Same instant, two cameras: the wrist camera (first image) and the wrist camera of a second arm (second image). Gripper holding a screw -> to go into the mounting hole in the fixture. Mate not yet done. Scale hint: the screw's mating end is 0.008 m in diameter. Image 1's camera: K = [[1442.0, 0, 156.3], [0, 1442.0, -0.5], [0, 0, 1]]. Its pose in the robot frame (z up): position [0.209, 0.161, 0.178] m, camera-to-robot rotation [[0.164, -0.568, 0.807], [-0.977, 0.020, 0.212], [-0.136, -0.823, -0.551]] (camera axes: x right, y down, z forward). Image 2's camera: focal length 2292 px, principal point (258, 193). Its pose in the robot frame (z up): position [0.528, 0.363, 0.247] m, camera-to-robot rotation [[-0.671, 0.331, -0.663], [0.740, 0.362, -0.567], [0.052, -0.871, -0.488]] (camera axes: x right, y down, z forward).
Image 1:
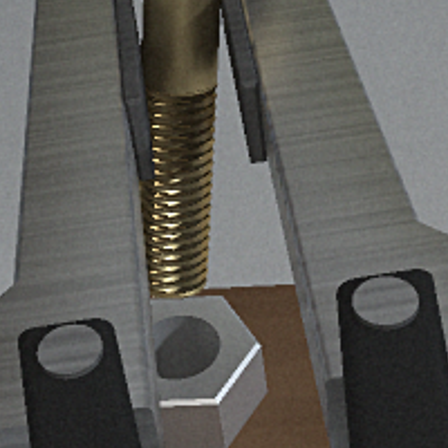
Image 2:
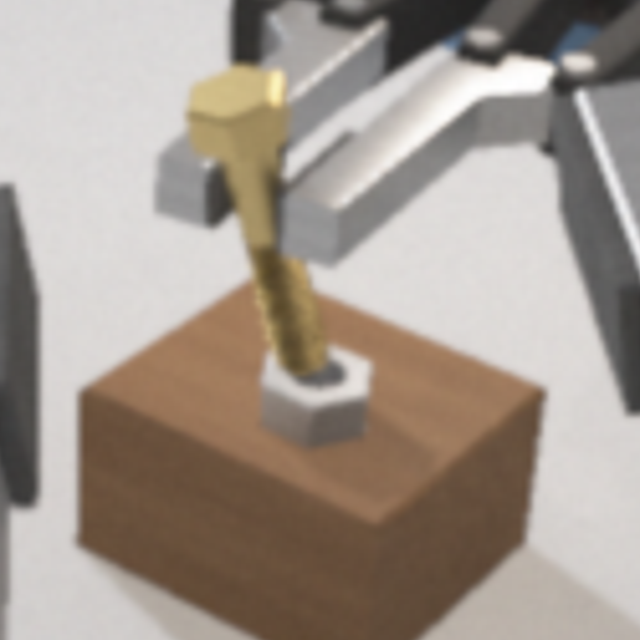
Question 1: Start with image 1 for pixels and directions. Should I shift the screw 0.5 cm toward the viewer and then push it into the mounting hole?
No. Swing the screw's tail end 11 deg to the left and 12 deg toward the viewer, pivoting on its lower end. Then make that move, and slide it straight in.
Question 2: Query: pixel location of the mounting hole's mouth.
(178, 346)
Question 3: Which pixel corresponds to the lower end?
(170, 281)
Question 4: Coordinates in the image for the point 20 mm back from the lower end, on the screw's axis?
(177, 110)
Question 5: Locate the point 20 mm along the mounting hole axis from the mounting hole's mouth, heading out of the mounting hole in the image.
(152, 206)
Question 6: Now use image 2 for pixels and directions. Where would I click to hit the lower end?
(303, 358)
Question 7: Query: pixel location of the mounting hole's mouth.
(317, 372)
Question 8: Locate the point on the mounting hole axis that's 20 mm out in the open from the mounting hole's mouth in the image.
(327, 254)
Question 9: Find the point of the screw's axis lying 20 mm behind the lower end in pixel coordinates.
(274, 249)
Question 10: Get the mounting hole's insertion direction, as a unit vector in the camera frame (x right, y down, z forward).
[-0.05, 0.87, 0.49]
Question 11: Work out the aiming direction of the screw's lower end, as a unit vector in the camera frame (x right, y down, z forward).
[0.21, 0.80, 0.57]
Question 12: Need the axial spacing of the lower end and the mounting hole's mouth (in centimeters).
0.5
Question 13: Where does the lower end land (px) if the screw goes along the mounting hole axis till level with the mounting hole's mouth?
(301, 387)
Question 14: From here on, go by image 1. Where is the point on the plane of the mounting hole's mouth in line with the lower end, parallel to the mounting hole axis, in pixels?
(176, 313)
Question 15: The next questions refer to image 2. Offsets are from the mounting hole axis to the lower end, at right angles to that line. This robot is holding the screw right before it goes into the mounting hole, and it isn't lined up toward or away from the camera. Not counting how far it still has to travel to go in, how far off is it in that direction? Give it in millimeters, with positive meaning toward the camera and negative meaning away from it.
+4 mm
